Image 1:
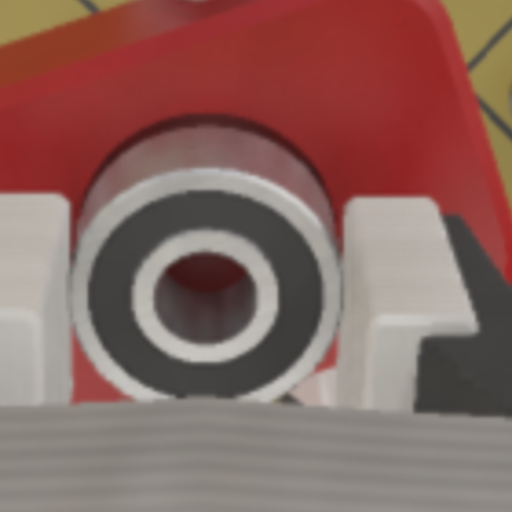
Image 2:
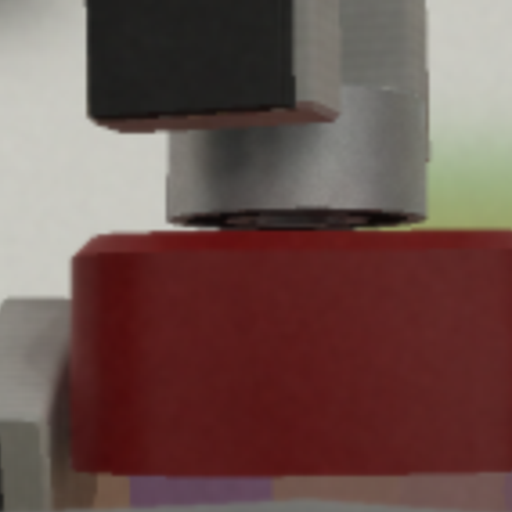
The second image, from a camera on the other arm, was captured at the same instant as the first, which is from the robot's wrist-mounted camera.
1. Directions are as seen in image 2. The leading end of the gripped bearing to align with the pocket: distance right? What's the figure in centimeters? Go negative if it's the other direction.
0.00
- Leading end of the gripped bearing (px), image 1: (206, 248)
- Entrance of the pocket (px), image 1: (206, 234)
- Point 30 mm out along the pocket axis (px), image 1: (203, 415)
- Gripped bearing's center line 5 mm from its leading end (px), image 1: (206, 273)
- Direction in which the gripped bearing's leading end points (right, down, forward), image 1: [0.06, -0.21, 0.98]
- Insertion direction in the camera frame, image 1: [0.06, -0.21, 0.98]
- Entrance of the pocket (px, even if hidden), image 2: (297, 254)
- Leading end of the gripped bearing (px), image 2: (297, 220)
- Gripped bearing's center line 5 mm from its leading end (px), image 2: (296, 159)
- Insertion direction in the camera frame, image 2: [0.00, 0.98, -0.20]
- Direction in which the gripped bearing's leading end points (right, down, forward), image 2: [0.00, 0.98, -0.20]
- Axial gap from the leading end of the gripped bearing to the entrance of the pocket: 0.27 cm
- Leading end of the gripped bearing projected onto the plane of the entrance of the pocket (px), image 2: (297, 254)
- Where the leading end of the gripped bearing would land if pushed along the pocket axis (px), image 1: (206, 234)
